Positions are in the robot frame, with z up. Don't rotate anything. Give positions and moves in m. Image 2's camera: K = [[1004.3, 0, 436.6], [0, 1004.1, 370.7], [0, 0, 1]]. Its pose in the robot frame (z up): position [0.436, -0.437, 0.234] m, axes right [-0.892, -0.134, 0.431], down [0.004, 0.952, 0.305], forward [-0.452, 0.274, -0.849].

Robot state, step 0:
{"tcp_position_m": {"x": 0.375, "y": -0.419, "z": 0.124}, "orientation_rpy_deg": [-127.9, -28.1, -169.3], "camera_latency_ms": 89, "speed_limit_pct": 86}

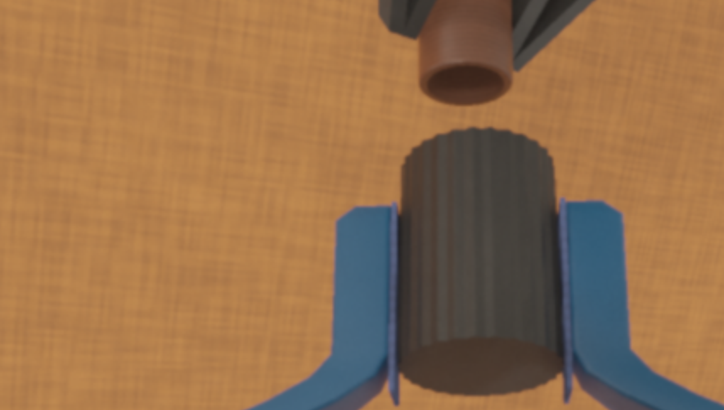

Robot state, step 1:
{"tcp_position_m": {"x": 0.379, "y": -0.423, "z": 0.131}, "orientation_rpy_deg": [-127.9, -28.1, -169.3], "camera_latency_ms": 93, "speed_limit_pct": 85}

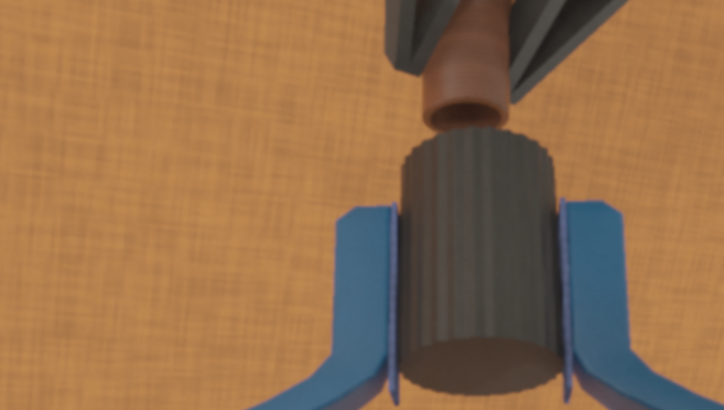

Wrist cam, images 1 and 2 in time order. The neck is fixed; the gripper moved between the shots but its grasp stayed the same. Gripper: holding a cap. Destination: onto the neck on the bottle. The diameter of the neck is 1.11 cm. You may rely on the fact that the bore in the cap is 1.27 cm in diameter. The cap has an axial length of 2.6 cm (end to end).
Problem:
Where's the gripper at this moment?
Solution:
{"x": 0.379, "y": -0.423, "z": 0.131}
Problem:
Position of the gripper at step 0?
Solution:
{"x": 0.375, "y": -0.419, "z": 0.124}
